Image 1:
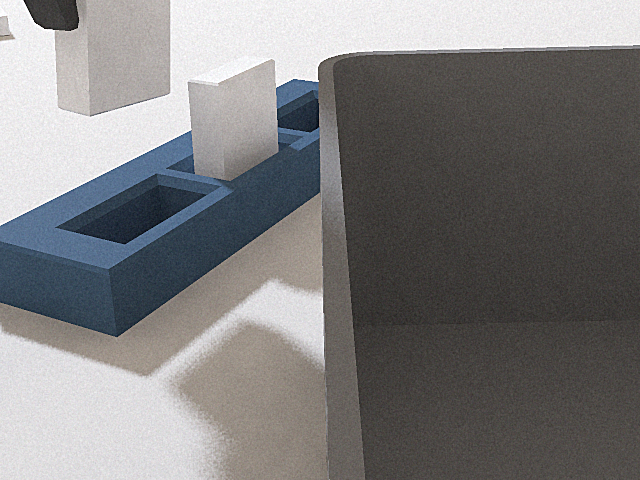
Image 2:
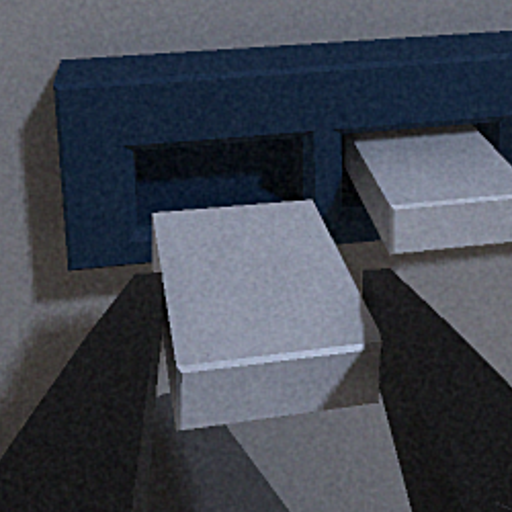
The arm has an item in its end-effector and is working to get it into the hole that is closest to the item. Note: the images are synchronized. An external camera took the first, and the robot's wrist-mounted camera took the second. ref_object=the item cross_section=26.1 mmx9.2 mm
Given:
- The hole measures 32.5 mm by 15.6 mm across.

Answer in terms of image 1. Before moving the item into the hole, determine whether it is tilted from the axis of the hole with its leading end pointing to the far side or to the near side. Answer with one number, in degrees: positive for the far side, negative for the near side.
-1
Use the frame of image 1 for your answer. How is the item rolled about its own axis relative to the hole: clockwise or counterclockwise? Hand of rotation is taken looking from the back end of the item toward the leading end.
Clockwise
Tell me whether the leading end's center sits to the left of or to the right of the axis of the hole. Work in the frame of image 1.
Left
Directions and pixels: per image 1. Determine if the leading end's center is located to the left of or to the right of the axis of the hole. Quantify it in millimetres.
Left, 3 mm
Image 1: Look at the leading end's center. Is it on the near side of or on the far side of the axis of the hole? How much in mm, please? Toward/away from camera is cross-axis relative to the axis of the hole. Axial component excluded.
Far side, 3 mm
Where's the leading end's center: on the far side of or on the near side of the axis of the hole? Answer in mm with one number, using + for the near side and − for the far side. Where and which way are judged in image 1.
-3
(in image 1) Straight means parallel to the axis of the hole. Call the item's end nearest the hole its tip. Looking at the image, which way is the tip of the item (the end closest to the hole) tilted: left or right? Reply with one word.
left
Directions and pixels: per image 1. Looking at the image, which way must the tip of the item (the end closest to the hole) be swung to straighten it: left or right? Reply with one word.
right
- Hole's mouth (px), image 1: (142, 205)
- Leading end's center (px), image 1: (116, 102)
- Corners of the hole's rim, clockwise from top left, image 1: (67, 225), (158, 177), (210, 187), (123, 239)
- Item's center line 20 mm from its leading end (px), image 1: (114, 10)
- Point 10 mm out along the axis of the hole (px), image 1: (137, 165)
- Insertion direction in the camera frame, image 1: [0.02, 0.91, 0.42]
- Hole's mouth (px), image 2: (221, 186)
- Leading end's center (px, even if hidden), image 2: (232, 229)
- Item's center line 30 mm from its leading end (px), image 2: (271, 353)
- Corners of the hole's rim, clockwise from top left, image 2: (132, 155), (304, 141), (305, 216), (137, 231)
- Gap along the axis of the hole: 24 mm
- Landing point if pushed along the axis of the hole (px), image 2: (220, 166)
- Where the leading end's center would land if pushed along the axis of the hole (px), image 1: (127, 202)
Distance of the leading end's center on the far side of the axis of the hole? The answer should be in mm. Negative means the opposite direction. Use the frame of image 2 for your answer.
-4
